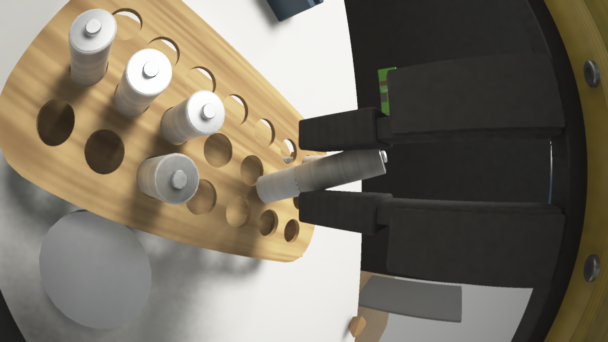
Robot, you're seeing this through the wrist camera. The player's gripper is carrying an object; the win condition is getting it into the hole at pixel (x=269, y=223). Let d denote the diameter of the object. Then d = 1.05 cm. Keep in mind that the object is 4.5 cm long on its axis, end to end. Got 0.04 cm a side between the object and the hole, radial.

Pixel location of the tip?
(263, 190)
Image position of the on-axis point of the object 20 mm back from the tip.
(312, 176)
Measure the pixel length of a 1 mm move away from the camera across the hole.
1.7
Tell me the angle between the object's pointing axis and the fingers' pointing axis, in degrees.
25
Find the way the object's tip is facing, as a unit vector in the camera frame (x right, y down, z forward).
[-0.90, 0.26, 0.35]
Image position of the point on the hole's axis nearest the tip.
(272, 224)
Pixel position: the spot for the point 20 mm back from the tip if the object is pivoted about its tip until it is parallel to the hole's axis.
(307, 193)
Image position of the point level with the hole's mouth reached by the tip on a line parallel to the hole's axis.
(260, 189)
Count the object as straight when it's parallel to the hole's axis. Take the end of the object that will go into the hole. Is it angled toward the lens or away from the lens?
Toward the lens
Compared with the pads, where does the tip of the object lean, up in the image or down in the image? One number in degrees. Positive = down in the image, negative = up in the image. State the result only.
15
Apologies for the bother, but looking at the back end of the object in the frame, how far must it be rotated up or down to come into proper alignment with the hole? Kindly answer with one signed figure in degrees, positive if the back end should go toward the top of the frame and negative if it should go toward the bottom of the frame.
-18°
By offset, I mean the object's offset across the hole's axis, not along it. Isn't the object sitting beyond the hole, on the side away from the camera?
No
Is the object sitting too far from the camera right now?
No
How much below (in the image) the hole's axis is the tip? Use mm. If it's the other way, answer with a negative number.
-12.5
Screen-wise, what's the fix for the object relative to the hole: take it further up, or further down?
Take it further down on the screen.
